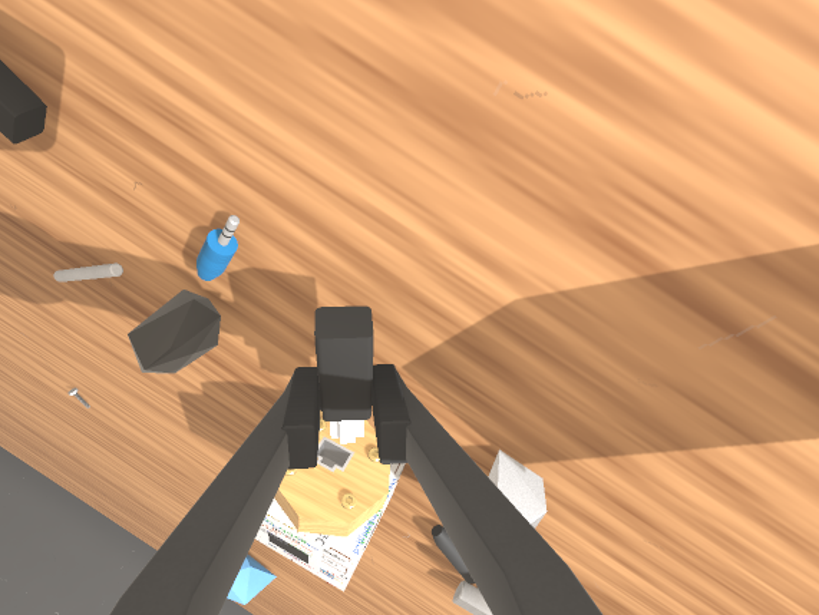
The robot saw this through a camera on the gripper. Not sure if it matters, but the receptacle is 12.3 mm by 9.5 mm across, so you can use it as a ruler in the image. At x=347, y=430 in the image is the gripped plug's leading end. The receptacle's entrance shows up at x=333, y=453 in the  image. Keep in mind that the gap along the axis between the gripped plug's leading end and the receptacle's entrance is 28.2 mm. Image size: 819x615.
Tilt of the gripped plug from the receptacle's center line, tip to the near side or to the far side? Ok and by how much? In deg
Near side, 3°
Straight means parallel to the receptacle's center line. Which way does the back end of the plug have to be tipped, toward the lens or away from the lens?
Toward the lens
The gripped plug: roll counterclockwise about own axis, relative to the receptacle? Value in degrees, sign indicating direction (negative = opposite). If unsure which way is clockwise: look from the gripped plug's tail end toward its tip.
30
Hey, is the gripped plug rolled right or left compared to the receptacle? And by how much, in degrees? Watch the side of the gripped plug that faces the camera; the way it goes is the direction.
Right, 30°
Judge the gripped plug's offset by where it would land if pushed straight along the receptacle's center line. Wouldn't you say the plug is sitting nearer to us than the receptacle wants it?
Yes
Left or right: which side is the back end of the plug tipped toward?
Left
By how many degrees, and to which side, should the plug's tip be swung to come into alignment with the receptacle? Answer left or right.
7 degrees, left
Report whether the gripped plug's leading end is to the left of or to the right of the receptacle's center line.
Right
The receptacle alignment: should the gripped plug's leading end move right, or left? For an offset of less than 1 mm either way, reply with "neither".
Left
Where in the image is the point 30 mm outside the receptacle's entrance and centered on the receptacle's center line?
x=339, y=416
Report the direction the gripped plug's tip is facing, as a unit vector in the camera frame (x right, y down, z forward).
[-0.04, 0.67, 0.74]
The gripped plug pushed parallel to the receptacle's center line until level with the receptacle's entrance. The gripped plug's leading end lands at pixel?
x=341, y=464
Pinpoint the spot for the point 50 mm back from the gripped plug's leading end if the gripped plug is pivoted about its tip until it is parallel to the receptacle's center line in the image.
x=363, y=342
